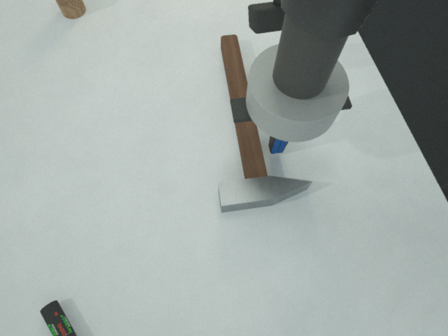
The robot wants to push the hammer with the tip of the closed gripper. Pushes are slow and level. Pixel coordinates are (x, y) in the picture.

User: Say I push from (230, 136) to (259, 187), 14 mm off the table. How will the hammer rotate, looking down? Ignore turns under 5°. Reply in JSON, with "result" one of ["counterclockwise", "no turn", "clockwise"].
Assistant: {"result": "clockwise"}
